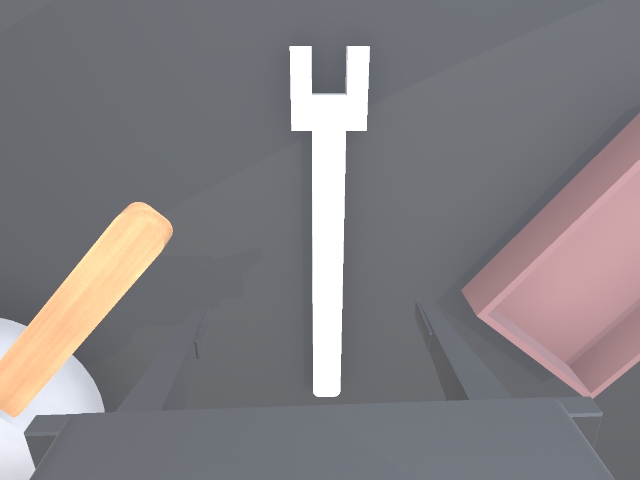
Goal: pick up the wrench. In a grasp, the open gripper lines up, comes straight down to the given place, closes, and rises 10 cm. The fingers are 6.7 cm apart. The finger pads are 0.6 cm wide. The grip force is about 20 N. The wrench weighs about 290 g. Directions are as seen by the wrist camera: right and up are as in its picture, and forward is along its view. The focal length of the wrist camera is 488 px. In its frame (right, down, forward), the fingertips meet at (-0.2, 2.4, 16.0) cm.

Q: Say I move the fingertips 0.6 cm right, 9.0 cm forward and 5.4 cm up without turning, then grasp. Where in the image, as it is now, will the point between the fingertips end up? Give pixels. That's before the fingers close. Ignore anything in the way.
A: (327, 181)

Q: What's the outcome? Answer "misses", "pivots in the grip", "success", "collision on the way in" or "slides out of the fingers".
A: success
